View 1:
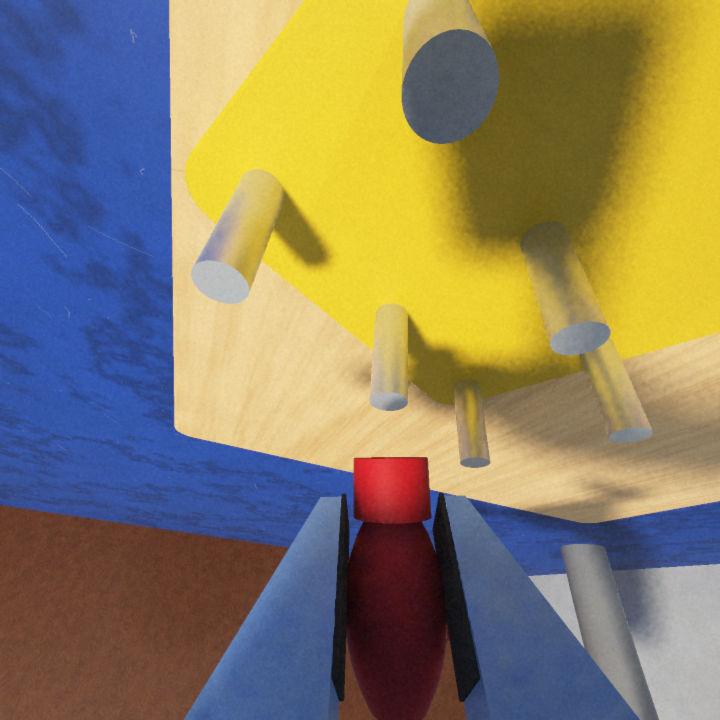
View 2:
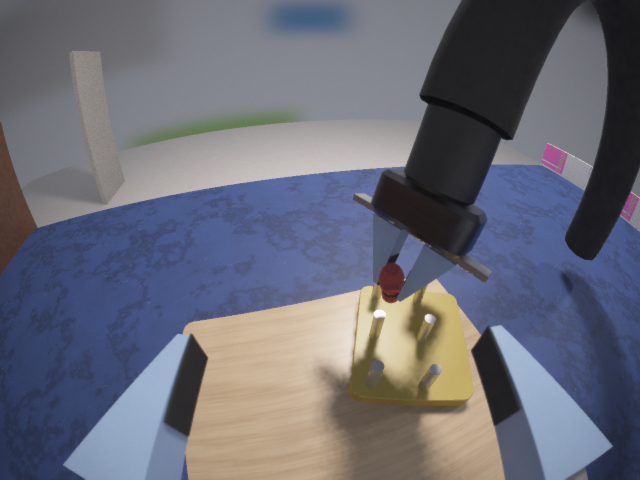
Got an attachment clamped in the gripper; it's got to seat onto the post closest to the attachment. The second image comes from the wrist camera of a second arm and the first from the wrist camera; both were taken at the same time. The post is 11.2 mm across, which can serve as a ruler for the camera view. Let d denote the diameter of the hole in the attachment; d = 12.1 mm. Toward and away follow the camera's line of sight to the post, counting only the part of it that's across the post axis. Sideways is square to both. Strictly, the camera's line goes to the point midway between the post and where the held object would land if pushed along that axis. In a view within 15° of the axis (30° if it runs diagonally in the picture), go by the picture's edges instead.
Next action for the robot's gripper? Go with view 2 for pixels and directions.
Swing the attachment's tail end 6 degrees right and 20 degrees away from the camera, pivoting on its leading end. Shift the attachment 5.3 mm left and 8.7 mm towards the camera. Then slide it straight on.
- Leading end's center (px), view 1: (390, 457)
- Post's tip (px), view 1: (388, 401)
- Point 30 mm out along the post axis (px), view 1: (384, 511)
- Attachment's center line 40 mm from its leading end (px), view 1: (396, 661)
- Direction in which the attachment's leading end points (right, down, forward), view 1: [-0.01, -0.96, 0.26]
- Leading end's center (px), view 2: (391, 294)
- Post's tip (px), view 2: (379, 314)
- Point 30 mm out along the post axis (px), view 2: (385, 292)
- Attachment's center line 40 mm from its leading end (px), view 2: (391, 273)
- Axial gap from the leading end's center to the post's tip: 20.4 mm
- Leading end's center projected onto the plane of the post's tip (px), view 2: (387, 309)
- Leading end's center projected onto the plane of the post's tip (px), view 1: (392, 383)
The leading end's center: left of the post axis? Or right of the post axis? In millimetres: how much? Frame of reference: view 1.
Right, 0.9 mm
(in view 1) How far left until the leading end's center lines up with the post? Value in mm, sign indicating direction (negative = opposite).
0.9
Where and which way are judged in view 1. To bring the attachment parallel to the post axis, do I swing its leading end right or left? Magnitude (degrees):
Right, 4 degrees
